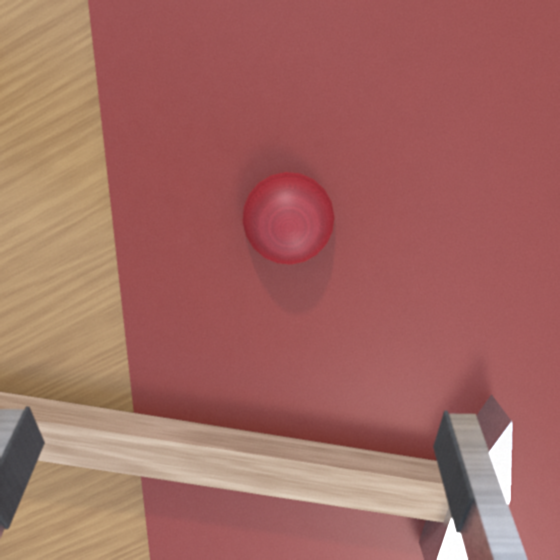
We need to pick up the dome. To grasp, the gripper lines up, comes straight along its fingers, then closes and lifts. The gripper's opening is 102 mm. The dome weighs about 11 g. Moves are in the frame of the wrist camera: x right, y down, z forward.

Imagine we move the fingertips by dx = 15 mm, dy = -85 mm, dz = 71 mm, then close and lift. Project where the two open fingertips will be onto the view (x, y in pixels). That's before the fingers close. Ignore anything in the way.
(161, 155) and (423, 158)

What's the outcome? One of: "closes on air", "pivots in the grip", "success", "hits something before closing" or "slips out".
closes on air

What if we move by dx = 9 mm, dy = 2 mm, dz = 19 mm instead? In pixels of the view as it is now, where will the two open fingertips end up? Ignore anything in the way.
(98, 413) and (447, 417)

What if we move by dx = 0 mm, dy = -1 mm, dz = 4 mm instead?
(45, 417) and (433, 421)

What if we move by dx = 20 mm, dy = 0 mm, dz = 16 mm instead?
(132, 409) and (489, 412)

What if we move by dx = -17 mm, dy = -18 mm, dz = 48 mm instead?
(52, 334) and (347, 337)

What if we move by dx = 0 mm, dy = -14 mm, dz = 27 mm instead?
(77, 356) and (412, 359)
